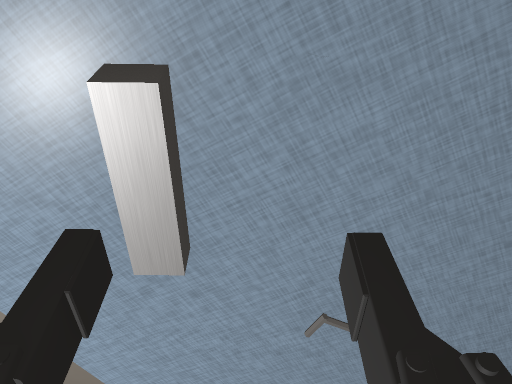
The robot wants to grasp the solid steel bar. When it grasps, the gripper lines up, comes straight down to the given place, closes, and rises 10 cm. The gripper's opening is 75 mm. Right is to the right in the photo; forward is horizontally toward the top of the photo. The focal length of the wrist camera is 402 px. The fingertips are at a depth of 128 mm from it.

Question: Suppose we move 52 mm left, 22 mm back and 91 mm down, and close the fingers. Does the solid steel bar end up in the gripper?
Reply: Yes.

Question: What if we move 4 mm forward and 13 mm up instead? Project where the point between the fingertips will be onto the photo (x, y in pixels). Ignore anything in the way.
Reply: (220, 276)

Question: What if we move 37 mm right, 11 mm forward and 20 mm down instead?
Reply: (335, 189)
